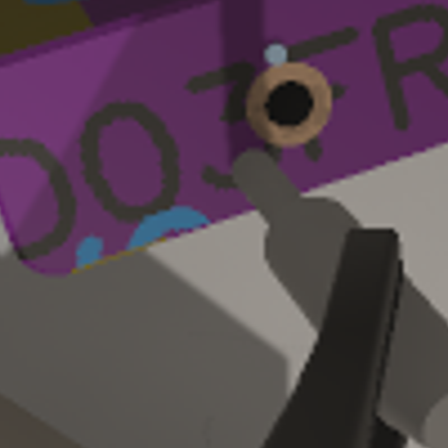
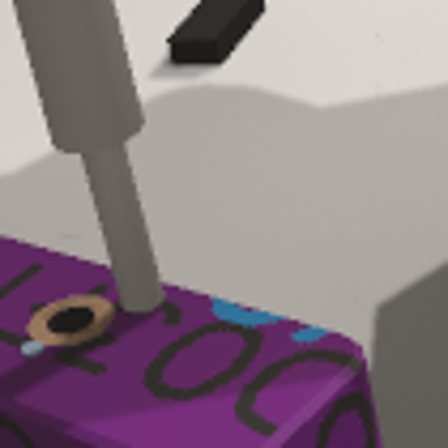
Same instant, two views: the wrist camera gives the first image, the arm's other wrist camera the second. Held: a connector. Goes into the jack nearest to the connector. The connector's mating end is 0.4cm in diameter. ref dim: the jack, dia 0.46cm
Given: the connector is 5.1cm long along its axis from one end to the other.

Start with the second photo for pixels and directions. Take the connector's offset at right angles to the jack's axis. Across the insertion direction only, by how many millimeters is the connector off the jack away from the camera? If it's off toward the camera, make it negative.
-1 mm
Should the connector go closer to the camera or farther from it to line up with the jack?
Farther
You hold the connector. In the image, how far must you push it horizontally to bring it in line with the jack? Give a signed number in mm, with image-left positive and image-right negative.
+7 mm
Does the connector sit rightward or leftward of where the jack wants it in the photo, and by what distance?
Rightward, 7 mm
